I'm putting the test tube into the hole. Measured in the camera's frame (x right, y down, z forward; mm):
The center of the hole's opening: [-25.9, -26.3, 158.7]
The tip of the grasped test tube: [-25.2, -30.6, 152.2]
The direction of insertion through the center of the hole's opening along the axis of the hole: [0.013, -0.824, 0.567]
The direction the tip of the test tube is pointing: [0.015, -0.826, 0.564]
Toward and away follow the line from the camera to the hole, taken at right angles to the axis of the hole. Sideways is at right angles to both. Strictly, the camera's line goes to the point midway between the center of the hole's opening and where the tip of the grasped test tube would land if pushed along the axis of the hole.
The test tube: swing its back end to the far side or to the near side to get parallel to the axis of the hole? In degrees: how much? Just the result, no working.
0.2° to the near side
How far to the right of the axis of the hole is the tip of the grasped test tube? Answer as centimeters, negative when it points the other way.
-0.12
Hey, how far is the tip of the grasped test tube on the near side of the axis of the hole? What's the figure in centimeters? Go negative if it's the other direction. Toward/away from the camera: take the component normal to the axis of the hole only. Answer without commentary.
0.78
